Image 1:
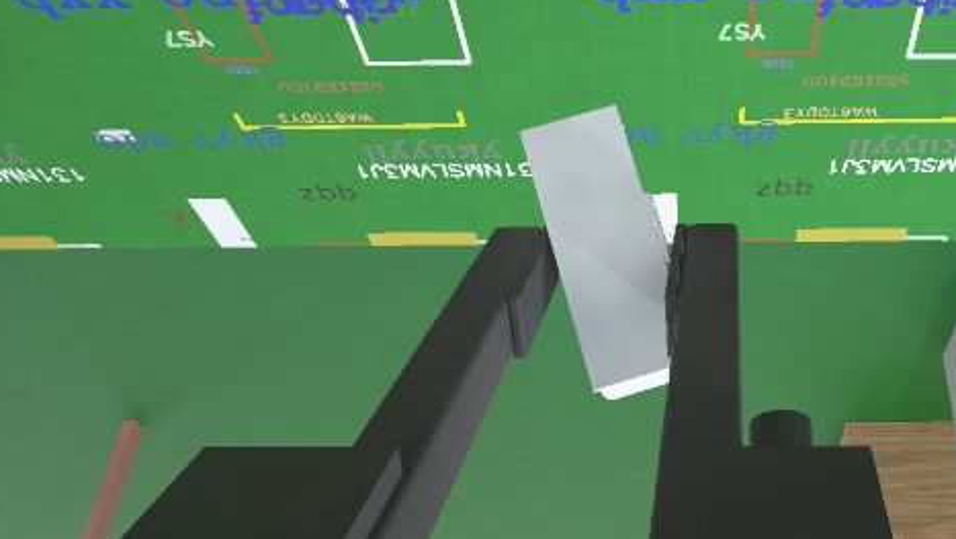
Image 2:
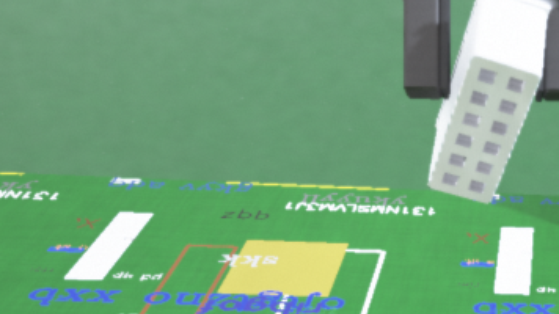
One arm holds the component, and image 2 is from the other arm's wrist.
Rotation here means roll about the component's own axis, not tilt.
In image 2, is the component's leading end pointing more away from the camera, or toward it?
toward
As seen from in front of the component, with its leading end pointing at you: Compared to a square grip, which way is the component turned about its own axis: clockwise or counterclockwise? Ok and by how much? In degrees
17° clockwise
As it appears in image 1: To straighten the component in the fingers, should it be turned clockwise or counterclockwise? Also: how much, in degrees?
17° clockwise
